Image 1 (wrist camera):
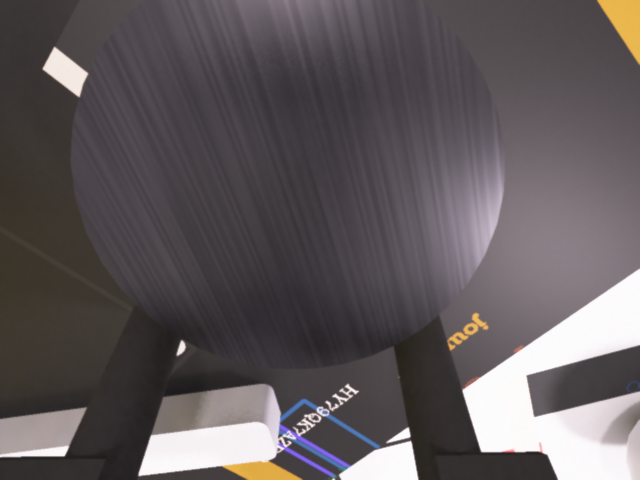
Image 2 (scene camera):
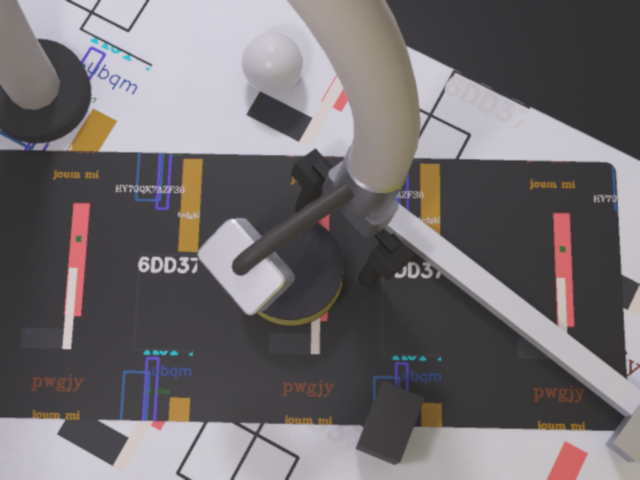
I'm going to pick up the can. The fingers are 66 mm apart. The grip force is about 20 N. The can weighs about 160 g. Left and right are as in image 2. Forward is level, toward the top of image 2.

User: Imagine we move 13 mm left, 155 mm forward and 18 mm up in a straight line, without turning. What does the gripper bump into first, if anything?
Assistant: The ball
